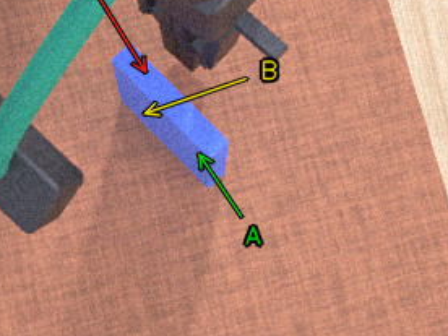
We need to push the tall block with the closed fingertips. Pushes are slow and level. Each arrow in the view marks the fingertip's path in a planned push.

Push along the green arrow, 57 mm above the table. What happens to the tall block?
It slides along with almost no turn.
